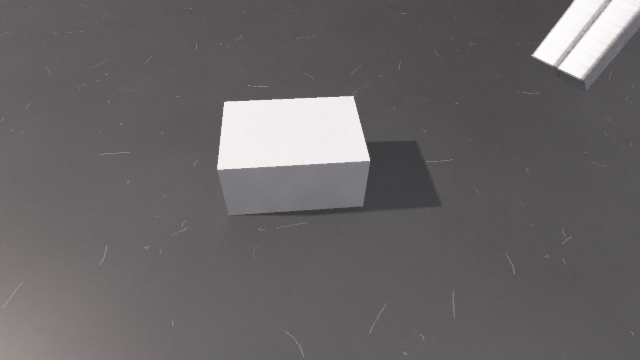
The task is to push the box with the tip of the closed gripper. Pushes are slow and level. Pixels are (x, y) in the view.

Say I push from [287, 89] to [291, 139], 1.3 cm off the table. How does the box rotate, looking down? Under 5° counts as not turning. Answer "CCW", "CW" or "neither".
neither
